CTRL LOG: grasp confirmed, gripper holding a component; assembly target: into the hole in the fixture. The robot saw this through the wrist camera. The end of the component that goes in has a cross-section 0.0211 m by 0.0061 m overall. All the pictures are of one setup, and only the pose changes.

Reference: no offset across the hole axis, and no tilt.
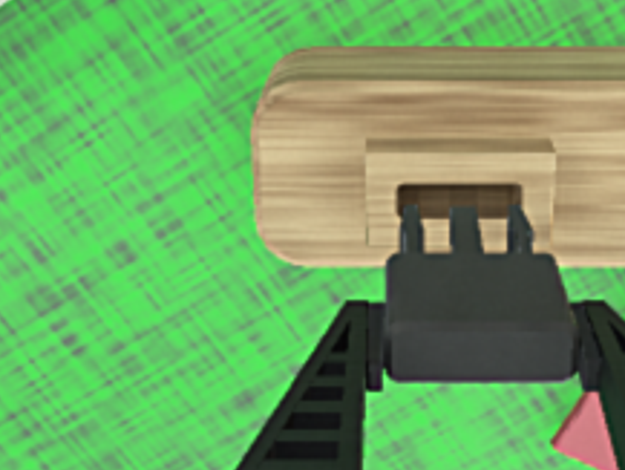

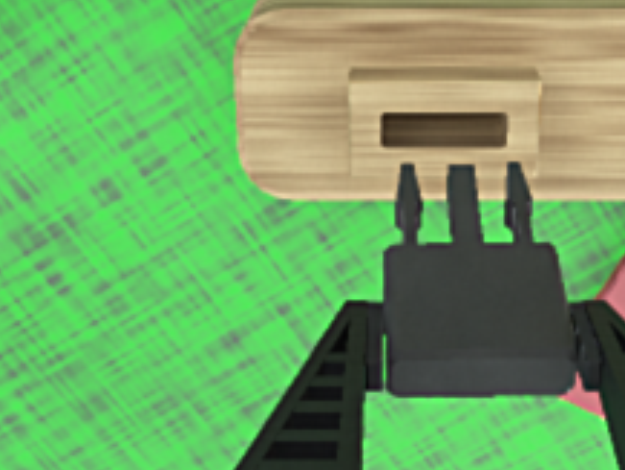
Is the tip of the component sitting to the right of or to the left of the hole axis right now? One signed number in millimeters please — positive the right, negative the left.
1.6
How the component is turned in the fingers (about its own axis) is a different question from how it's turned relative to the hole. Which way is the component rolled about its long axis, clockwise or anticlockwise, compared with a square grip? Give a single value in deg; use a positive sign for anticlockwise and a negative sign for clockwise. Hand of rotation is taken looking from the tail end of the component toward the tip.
0
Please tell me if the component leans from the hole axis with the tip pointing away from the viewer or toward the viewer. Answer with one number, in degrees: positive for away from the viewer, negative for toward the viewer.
-15
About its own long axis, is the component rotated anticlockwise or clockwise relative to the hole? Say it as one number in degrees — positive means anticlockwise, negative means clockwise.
0
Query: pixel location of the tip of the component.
x=459, y=177
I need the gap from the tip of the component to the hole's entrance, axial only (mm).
12.3 mm
